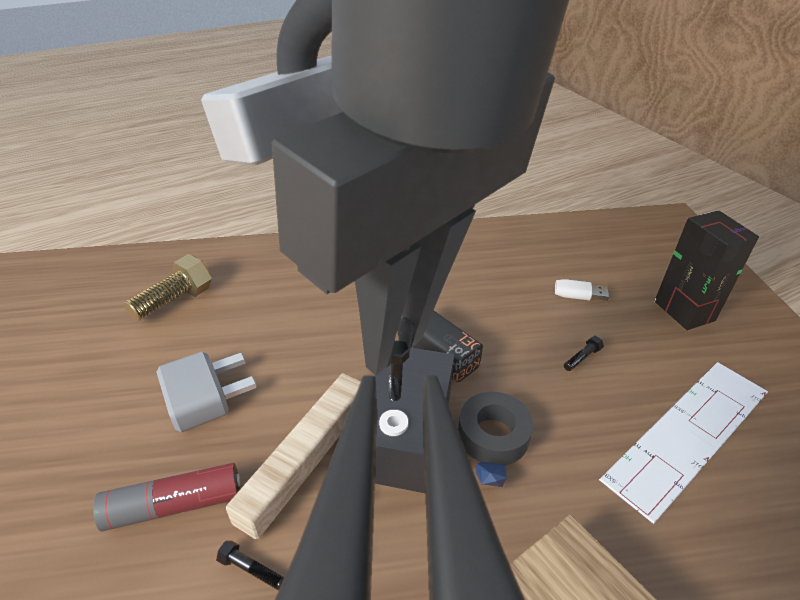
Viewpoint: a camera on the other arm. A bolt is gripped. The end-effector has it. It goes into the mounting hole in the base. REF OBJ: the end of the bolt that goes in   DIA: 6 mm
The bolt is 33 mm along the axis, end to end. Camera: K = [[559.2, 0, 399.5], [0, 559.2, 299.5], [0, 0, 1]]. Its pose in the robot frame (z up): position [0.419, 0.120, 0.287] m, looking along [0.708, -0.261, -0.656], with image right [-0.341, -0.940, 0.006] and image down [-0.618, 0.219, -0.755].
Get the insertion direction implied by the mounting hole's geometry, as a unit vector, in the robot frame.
[0.00, 0.00, -1.00]
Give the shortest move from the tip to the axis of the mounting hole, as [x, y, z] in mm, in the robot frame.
[0.6, 0.3, 0.0]
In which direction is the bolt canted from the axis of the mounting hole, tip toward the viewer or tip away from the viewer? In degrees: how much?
0°
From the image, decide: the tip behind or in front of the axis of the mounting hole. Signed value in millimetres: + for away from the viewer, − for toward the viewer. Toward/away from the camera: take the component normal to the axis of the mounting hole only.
-0.5
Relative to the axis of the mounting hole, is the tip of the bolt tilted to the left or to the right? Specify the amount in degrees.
2° left
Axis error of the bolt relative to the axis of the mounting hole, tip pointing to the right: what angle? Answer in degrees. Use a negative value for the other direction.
-2
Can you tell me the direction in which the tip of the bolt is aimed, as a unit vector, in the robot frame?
[0.01, 0.03, -1.00]
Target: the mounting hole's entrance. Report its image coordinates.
[393, 421]
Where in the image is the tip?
[394, 396]
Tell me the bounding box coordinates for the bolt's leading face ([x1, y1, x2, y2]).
[388, 391, 400, 401]
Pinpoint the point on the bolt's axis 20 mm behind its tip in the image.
[396, 368]
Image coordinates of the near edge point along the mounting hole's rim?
[393, 426]
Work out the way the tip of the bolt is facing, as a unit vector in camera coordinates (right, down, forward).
[-0.04, 0.75, 0.66]
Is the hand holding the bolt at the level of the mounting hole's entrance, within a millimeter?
no
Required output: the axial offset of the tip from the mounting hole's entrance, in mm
19.7
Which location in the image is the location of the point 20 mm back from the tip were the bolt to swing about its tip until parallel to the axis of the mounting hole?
[394, 368]
